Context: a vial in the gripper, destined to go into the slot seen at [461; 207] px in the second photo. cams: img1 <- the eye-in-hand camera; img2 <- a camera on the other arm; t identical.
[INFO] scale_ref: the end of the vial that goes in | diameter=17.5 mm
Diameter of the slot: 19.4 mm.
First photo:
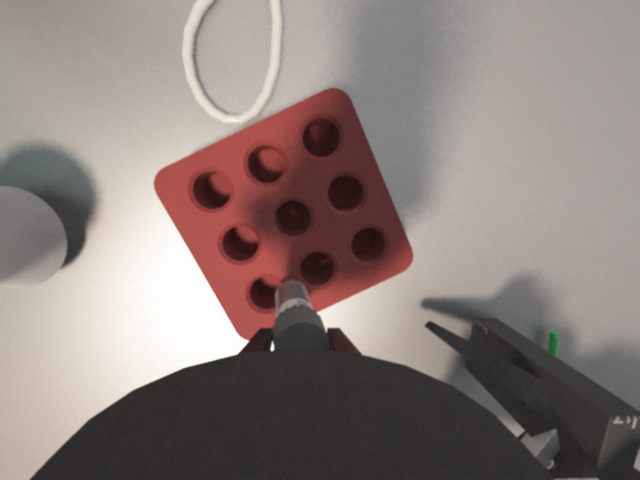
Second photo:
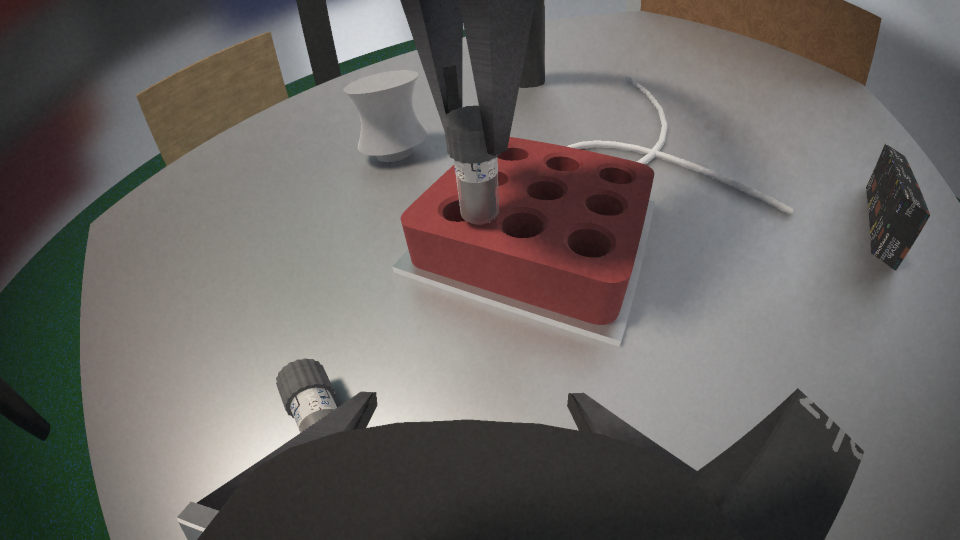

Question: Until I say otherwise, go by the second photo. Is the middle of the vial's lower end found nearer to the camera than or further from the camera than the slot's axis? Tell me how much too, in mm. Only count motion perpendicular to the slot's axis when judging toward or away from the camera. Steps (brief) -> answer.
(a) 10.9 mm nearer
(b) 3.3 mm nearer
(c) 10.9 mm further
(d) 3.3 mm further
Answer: The second photo: tip at (480, 212), slot at (461, 207)
The first photo: tip at (291, 294), slot at (266, 294)
Let g be the gap along the axis, d the offset away from the second photo's camera, and s the offset to the right in the second photo
s ≈ 8.3 mm
In the second photo it looks -3.5 mm out along the axis: 0.82 g + 0.57 d - 0.02 s = -3.5
In the first photo it looks 13.0 mm across the axis (right is positive): -0.94 d + 0.33 s = 13.0
Solving: g = 3.5 mm, d = -10.9 mm
So: a
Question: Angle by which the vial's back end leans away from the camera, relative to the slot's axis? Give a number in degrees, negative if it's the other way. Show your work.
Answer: If it were straight, the vial would be seen about 54° from end-on
It's seen about 48° from end-on
Its back end leans 54 - 48 = 6° nearer to the camera, so its tip points further from the camera
So: -6
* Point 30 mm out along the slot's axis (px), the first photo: (260, 319)
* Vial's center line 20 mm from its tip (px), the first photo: (294, 312)
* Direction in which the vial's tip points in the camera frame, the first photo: [-0.16, -0.23, 0.96]
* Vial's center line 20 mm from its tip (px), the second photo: (477, 177)
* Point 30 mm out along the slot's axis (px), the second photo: (454, 151)
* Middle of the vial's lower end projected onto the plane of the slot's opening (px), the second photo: (480, 218)
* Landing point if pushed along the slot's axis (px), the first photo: (291, 292)
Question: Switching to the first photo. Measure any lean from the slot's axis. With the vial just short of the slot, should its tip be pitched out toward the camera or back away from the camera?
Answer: Back away from the camera
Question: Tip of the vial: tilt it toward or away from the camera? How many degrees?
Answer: Away, 2°
